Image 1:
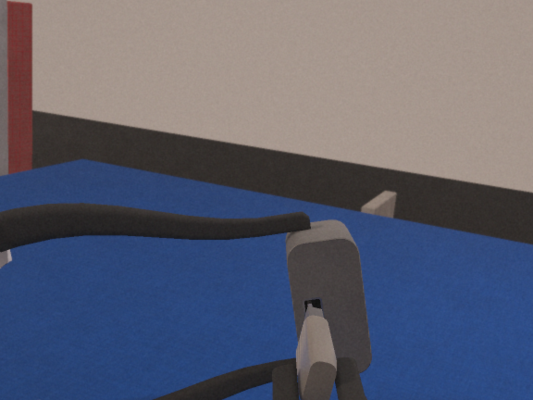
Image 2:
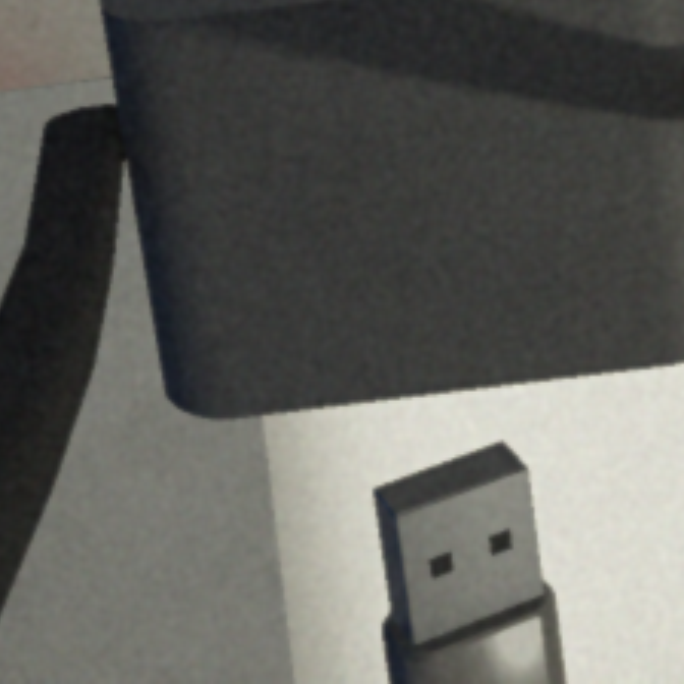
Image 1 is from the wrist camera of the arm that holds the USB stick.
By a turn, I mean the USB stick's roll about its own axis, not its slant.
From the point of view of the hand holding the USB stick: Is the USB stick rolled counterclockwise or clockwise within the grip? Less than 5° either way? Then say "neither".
clockwise
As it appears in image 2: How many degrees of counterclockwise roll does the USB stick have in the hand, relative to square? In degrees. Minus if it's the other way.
21.7
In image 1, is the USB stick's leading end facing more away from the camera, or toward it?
away
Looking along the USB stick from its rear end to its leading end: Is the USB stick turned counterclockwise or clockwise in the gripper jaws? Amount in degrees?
clockwise, 21.7°
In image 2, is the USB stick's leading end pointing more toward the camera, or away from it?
toward
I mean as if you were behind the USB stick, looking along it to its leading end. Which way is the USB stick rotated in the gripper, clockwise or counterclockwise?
clockwise
